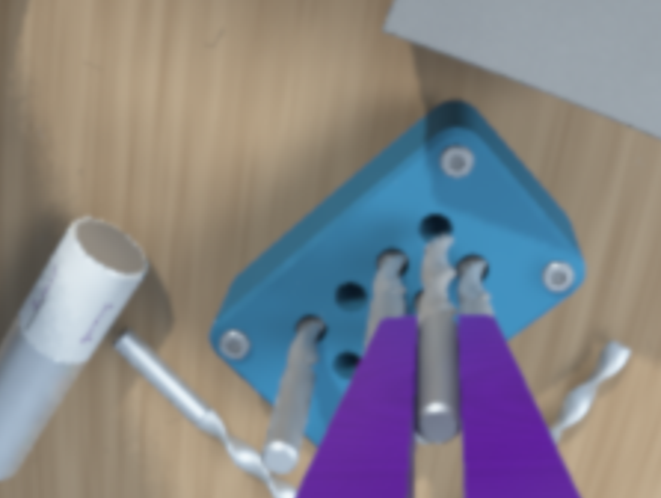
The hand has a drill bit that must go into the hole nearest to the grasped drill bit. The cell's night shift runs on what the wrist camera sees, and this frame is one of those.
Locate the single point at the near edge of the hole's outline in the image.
x=435, y=213
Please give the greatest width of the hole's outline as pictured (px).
35
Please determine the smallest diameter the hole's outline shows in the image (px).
32
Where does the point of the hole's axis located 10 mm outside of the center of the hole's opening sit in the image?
x=435, y=250
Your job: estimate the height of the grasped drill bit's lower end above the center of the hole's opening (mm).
6.8
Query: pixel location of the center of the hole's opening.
x=435, y=229
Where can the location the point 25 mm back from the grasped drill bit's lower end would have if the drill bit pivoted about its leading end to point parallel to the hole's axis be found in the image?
x=438, y=307
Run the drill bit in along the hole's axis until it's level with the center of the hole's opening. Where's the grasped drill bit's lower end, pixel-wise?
x=438, y=230
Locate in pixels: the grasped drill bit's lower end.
x=438, y=245
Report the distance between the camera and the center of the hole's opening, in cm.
17.9 cm
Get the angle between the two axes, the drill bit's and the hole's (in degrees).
0
